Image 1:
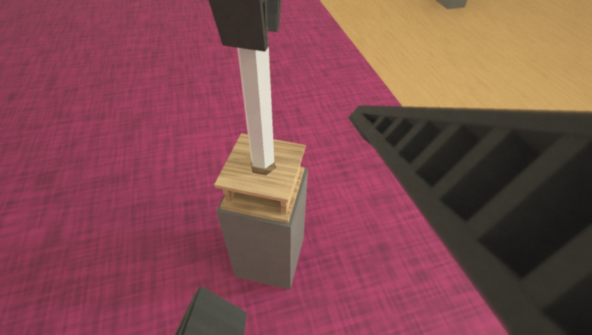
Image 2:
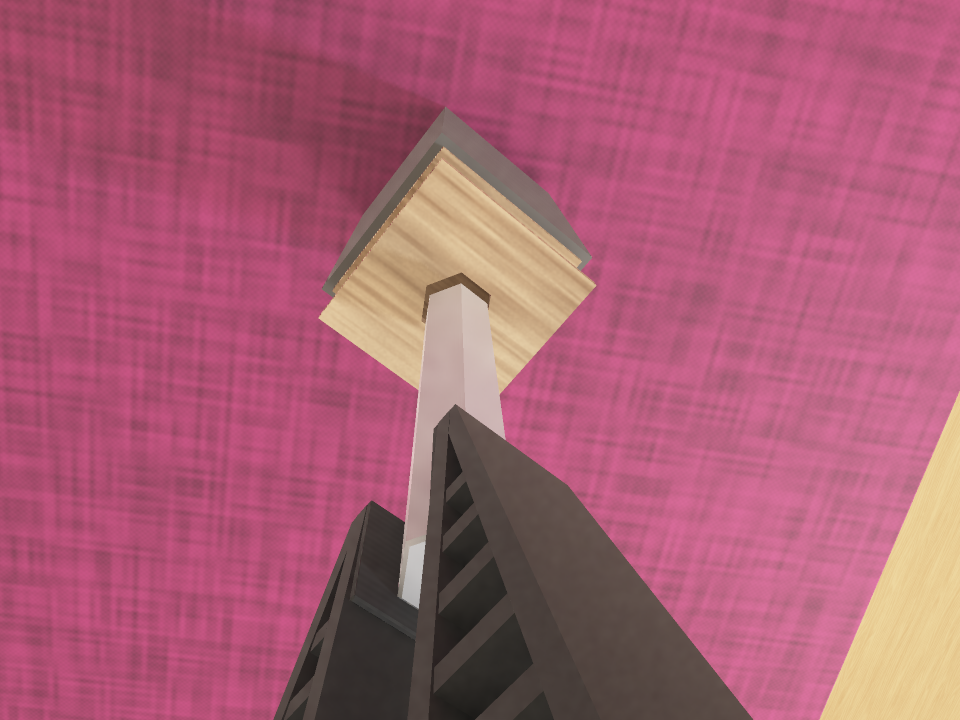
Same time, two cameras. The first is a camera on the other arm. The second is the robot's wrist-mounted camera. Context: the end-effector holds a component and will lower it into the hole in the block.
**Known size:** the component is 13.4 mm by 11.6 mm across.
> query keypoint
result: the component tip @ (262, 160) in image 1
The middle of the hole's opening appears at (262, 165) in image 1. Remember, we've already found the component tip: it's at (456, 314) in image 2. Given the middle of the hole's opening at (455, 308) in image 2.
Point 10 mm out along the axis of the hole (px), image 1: (261, 153)
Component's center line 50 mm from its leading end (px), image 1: (255, 83)
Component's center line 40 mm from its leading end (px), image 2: (456, 394)
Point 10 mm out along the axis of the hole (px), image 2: (456, 323)
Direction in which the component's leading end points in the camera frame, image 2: [-0.03, -0.36, 0.93]
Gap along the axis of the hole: 4.3 mm
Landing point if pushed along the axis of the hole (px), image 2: (455, 308)
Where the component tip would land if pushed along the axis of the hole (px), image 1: (262, 165)
